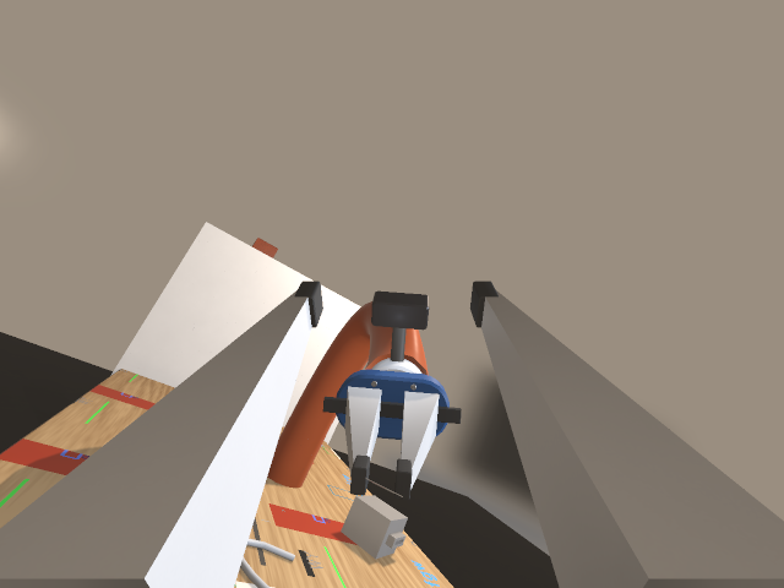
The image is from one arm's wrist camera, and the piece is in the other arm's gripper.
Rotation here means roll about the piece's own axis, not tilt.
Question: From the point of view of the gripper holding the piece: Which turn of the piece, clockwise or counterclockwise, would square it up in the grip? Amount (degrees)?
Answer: Clockwise, 19°
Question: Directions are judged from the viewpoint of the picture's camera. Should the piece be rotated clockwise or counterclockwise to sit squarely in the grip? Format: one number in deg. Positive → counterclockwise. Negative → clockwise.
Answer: +19
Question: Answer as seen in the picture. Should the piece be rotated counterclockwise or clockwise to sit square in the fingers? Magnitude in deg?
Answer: Counterclockwise, 19°
